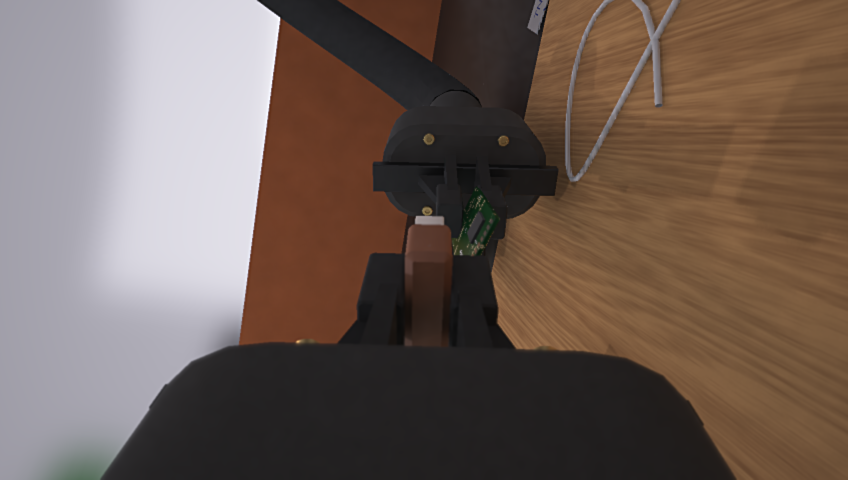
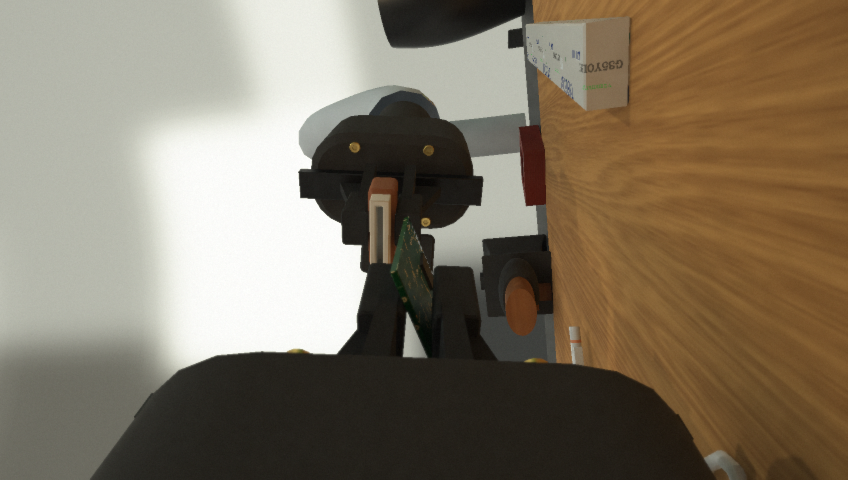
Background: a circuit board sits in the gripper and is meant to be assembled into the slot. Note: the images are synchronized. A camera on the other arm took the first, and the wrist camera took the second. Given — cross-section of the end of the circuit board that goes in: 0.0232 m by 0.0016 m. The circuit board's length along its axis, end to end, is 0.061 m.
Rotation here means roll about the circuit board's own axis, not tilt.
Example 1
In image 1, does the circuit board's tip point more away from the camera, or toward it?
toward
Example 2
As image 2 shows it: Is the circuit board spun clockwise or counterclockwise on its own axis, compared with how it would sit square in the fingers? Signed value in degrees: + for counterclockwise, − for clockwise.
24
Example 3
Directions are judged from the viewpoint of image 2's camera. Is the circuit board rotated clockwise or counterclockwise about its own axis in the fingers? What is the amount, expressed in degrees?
24 degrees counterclockwise
